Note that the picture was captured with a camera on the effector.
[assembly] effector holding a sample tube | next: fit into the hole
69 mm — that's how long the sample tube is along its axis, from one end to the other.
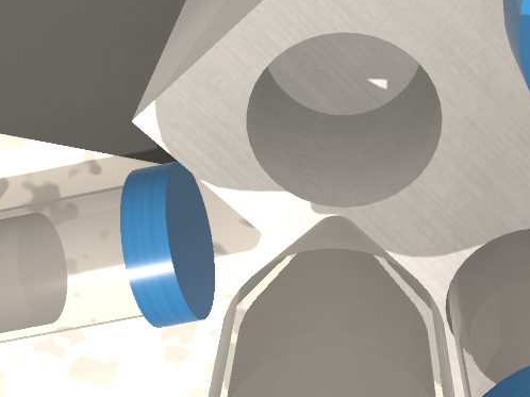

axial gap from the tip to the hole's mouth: 7 mm
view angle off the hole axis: 27°
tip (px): (335, 235)
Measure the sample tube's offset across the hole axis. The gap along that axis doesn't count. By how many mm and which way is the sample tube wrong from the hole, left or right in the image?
1 mm left
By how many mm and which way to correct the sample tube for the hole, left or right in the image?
1 mm right
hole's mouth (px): (344, 123)
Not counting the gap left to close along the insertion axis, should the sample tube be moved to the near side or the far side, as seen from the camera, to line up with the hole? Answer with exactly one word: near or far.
near
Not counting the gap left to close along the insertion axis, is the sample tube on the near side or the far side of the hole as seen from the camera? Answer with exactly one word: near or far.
far
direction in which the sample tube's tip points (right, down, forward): [-0.01, -0.38, 0.93]
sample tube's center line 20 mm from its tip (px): (333, 324)
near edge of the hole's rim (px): (344, 32)
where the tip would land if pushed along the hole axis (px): (336, 208)
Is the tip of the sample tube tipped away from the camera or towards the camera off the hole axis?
away
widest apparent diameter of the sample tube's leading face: 47 px
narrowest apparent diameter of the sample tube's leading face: 40 px
